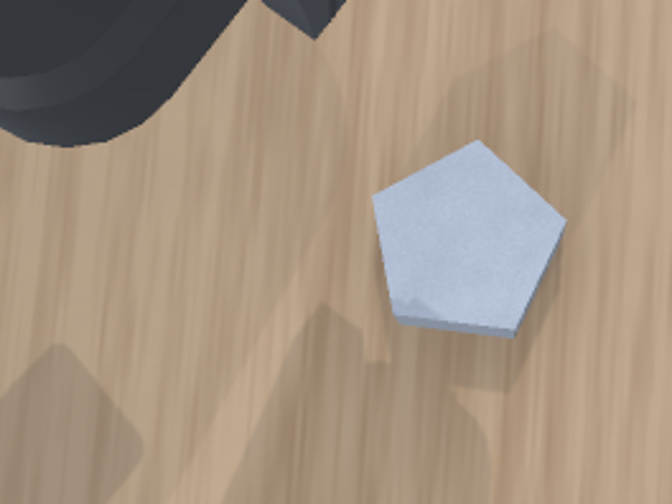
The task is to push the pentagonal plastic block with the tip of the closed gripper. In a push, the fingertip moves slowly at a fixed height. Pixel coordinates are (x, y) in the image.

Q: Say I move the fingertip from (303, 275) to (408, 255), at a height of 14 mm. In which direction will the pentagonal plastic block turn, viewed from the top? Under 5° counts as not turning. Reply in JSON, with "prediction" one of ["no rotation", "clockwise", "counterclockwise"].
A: {"prediction": "no rotation"}
